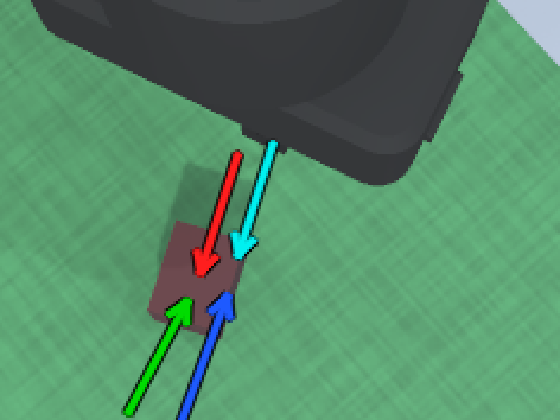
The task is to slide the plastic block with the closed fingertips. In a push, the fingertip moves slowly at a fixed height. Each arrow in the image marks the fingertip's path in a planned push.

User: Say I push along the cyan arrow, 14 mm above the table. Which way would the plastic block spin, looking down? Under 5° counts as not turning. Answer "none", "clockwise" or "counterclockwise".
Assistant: clockwise
